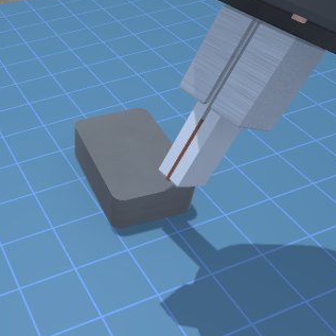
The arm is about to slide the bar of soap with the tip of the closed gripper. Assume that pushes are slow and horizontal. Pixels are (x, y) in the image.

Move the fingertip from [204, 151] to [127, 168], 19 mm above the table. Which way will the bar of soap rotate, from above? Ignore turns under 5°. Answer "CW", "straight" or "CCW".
CW

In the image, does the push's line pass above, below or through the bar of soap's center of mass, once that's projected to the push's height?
Below it

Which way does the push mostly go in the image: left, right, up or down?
left
